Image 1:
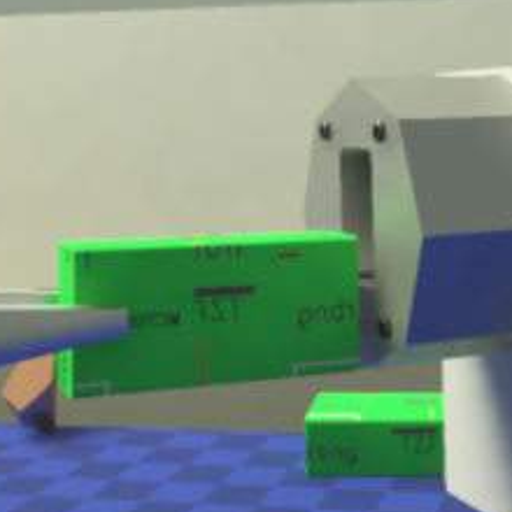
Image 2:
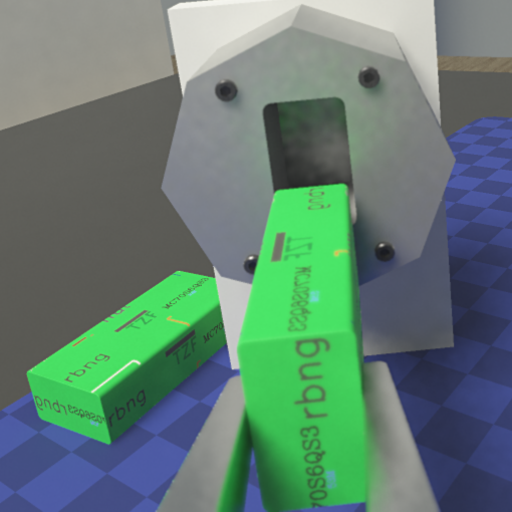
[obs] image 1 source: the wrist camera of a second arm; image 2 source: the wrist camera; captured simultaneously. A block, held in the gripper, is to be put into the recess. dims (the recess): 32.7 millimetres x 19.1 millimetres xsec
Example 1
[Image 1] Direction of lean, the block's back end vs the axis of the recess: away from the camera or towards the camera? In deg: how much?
1 degree towards
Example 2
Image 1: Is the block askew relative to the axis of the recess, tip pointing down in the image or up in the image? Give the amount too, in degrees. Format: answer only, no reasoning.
2 degrees down
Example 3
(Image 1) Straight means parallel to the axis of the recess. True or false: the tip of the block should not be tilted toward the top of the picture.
False
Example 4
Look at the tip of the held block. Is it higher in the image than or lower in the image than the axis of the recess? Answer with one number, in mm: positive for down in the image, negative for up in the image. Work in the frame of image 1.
19.1
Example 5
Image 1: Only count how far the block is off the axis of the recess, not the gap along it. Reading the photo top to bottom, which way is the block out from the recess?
Toward the bottom
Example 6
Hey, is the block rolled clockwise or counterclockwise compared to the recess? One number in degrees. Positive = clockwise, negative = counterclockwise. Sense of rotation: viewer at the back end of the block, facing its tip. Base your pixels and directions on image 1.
0
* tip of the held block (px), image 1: (343, 299)
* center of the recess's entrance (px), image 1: (356, 216)
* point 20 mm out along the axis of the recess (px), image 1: (277, 222)
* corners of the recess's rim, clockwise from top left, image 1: (339, 147), (371, 148), (375, 290), (343, 280)
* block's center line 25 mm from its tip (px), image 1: (242, 306)
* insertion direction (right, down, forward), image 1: [0.91, -0.02, 0.42]
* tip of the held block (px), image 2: (318, 247)
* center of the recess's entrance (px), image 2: (310, 166)
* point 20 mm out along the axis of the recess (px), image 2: (306, 199)
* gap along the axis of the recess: 3.9 mm
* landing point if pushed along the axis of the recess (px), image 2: (318, 240)
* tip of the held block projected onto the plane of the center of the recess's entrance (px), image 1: (358, 297)
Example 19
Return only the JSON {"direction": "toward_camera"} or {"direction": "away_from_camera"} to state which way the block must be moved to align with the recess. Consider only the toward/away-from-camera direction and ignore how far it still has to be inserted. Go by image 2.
{"direction": "toward_camera"}
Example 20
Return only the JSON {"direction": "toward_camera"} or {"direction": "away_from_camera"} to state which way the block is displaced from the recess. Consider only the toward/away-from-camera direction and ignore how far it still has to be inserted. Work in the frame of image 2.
{"direction": "away_from_camera"}
